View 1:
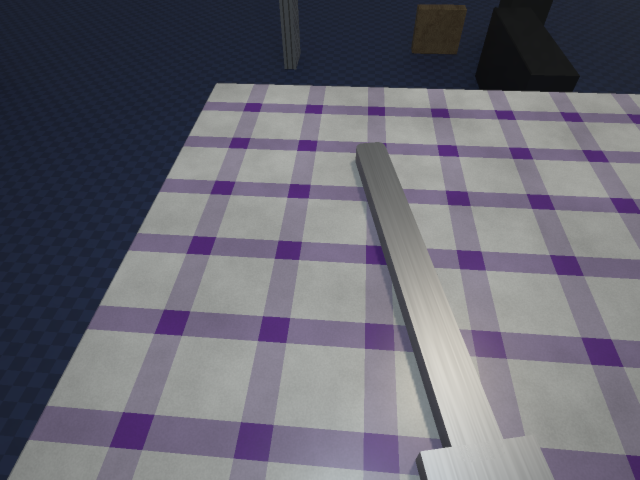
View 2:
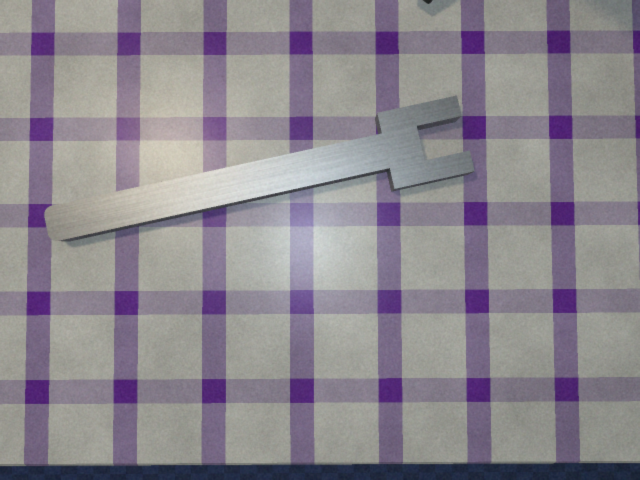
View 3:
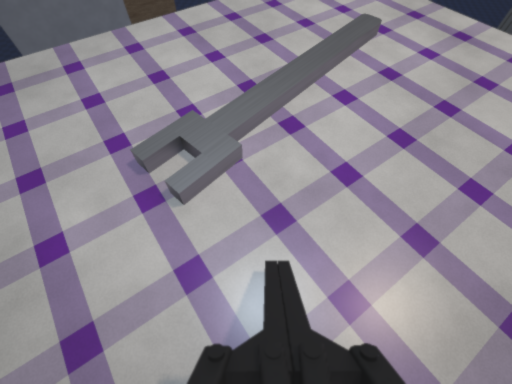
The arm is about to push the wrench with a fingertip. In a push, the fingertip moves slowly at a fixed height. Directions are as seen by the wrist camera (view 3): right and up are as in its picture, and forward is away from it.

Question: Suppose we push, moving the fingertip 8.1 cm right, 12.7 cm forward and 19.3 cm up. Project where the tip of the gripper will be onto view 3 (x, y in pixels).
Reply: (353, 21)

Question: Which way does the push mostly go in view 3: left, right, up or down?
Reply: up

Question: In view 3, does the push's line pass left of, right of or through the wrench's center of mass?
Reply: Right of it

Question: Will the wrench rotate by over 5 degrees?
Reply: Yes

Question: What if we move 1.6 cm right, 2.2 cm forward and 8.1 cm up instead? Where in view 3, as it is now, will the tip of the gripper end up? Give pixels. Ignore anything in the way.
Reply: (304, 105)
